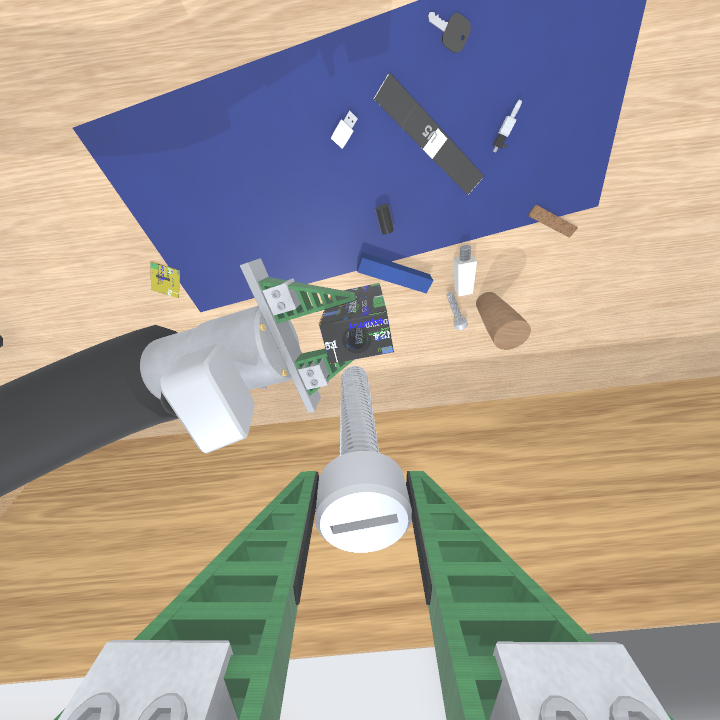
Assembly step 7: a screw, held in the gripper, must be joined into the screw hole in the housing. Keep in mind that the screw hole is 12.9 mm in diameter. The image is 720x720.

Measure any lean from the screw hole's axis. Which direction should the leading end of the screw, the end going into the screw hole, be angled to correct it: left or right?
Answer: right
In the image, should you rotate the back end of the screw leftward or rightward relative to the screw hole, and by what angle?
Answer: Leftward, 3°
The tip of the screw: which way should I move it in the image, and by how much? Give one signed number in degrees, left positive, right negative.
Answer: -3°
